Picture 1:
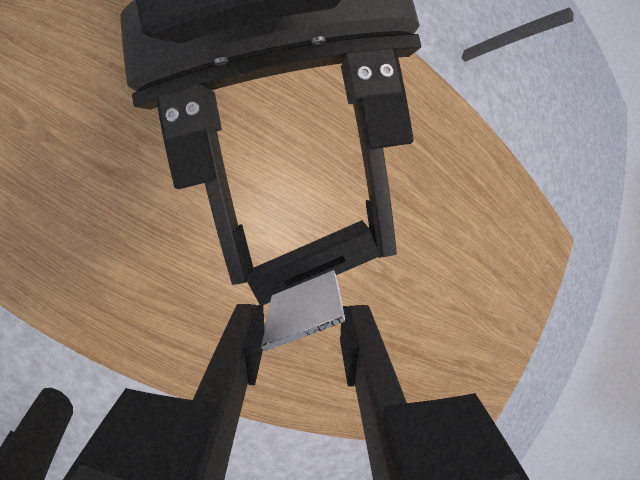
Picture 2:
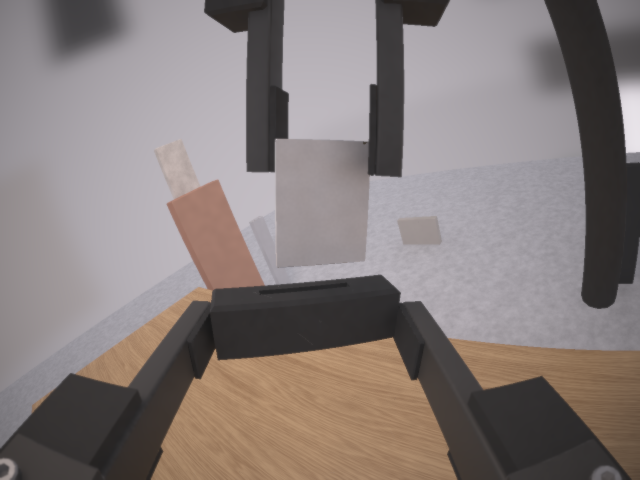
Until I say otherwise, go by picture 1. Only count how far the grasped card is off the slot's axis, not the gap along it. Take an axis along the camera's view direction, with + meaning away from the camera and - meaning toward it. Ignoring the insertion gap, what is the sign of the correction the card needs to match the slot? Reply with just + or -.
-

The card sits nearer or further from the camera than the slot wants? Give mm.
Further, 2.7 mm.

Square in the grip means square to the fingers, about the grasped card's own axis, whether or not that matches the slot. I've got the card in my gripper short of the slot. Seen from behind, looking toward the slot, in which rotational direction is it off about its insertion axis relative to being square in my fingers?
Counter-clockwise

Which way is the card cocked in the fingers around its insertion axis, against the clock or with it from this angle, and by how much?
Against the clock, 25°

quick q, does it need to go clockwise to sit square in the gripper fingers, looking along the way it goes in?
yes

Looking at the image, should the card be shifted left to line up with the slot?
No

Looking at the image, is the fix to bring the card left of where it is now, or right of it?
The fix is to bring it right.

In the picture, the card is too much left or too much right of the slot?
Too much left
